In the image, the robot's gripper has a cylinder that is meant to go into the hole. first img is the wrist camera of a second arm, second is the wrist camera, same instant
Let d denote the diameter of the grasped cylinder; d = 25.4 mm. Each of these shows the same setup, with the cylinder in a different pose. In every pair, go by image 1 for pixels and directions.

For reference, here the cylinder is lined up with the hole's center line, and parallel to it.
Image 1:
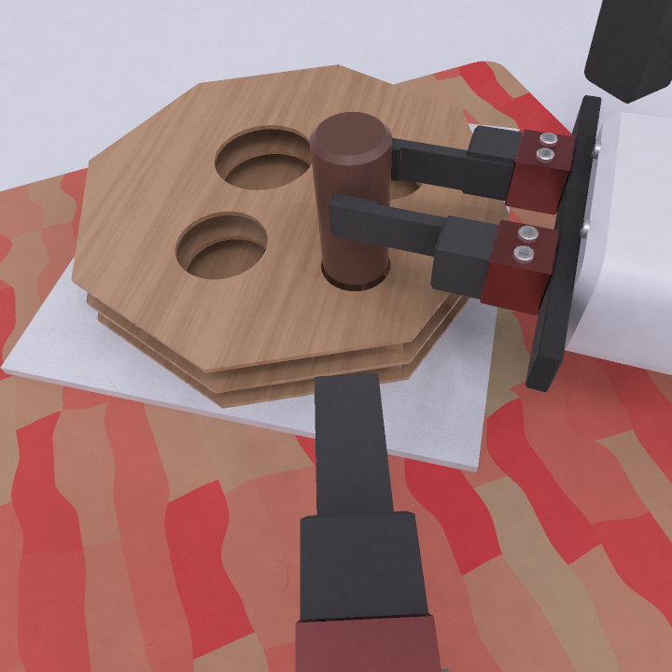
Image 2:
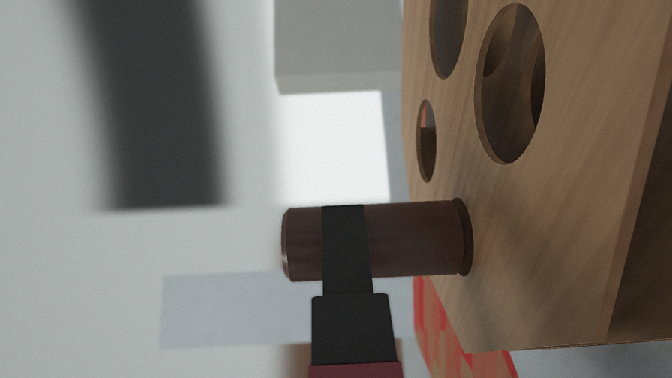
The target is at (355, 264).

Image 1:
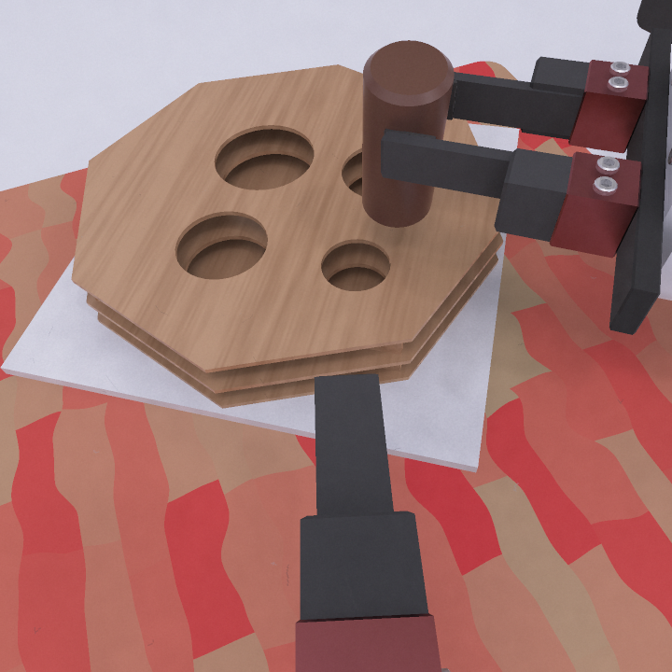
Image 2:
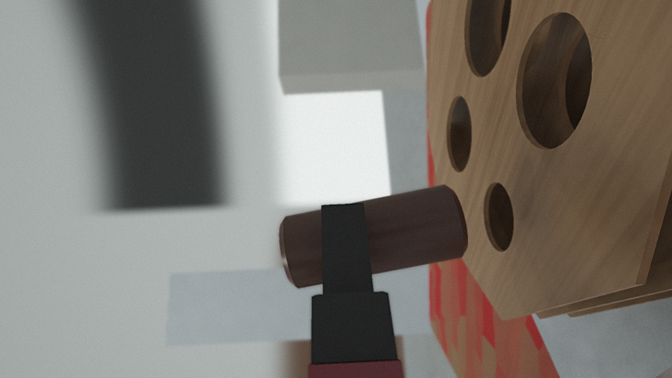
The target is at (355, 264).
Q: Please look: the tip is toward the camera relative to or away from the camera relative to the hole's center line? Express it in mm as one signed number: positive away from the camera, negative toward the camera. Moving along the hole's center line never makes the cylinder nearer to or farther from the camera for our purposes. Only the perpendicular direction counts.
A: 10.7
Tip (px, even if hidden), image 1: (396, 202)
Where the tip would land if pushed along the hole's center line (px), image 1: (394, 243)
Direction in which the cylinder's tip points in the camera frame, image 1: [0.03, 0.43, 0.90]
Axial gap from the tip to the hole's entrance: 21.7 mm

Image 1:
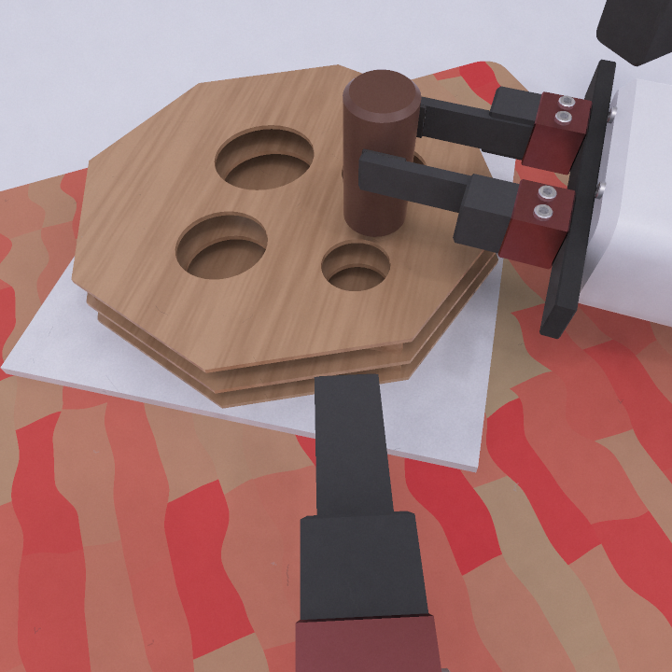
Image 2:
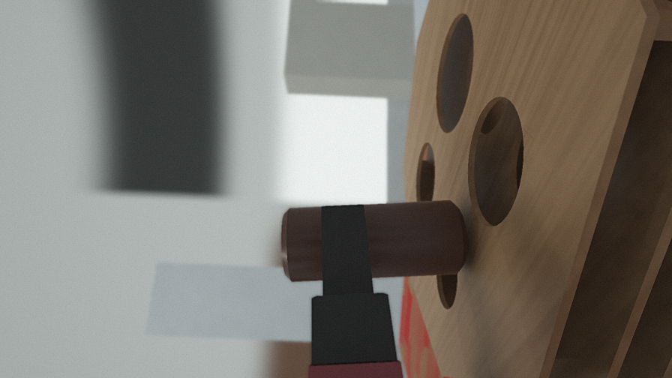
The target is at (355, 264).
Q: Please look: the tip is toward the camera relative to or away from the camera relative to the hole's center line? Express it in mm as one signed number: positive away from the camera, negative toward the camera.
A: 23.6
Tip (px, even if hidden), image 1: (374, 215)
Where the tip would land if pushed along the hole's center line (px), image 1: (374, 220)
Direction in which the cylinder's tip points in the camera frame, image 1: [0.01, 0.50, 0.87]
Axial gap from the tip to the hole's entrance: 2.7 mm

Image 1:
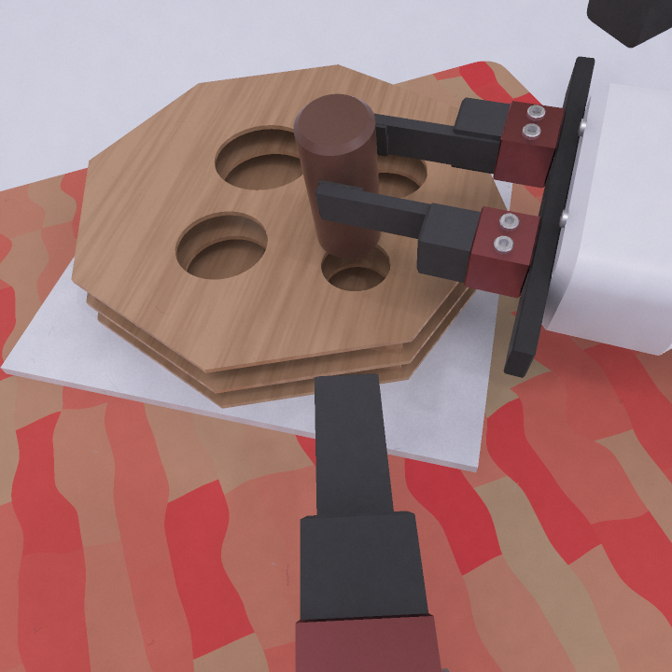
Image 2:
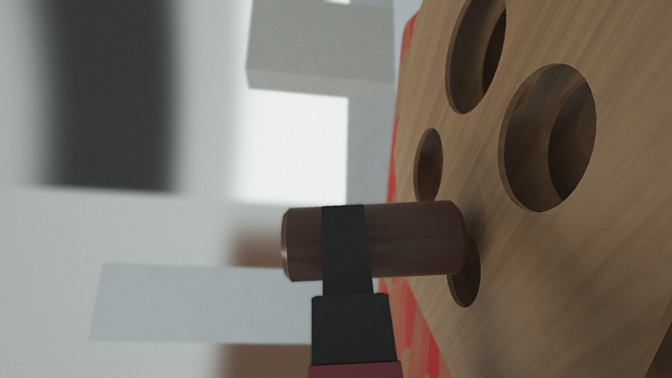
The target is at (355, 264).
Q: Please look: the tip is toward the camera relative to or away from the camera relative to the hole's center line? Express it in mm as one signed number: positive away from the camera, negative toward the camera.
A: 12.1
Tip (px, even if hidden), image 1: (349, 233)
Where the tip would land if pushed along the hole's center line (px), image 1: (349, 241)
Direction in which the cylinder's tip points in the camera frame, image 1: [0.10, 0.44, 0.89]
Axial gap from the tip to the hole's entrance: 4.5 mm

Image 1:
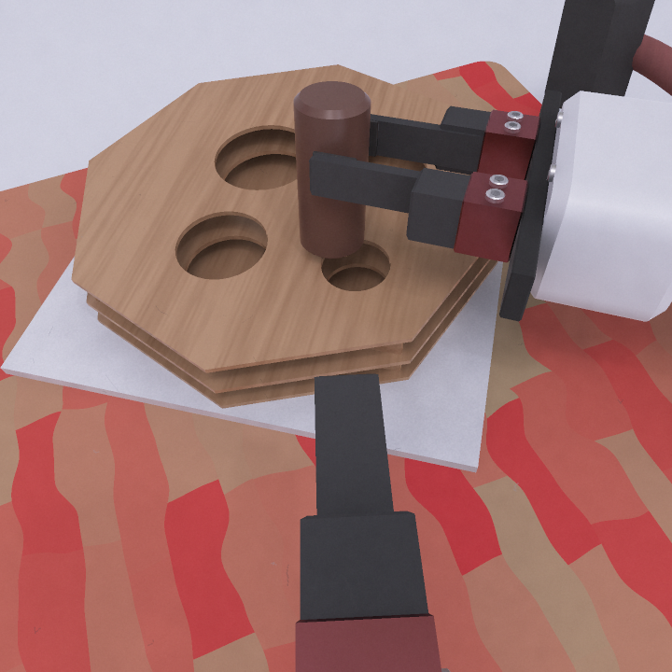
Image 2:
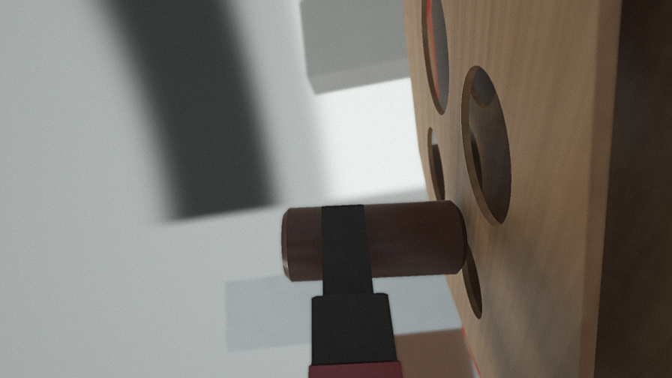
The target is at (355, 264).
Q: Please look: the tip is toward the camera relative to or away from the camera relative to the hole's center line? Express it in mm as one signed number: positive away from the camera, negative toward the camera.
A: 11.0
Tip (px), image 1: (332, 241)
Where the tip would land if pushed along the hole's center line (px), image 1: (332, 245)
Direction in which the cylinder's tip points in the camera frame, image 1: [-0.01, 0.69, 0.72]
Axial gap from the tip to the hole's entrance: 1.9 mm

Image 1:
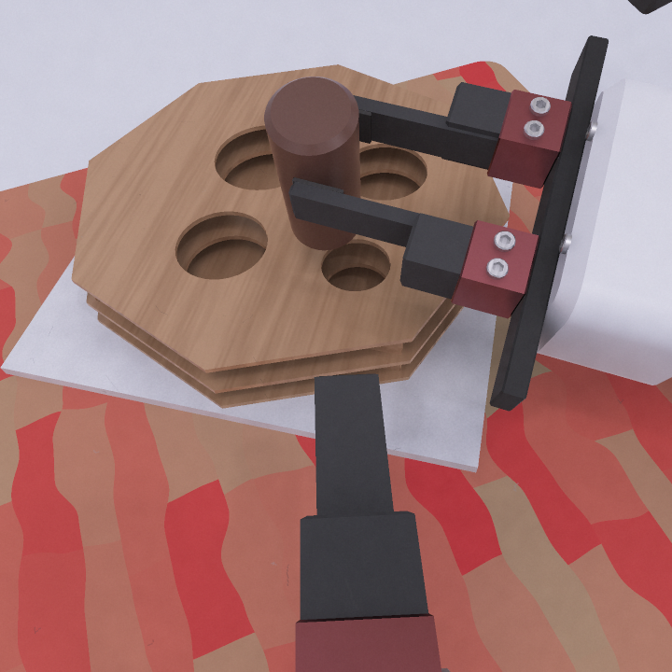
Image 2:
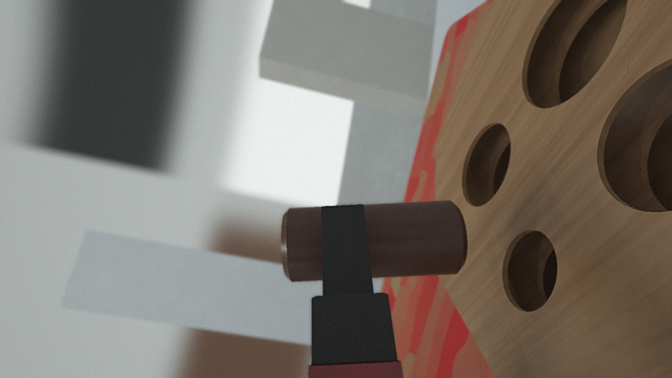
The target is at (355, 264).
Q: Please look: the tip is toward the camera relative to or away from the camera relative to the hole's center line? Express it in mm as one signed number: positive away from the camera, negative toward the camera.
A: 1.6
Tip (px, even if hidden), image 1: (326, 220)
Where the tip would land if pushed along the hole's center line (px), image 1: (330, 263)
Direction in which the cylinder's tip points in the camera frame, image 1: [0.05, 0.31, 0.95]
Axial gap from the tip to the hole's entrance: 22.5 mm
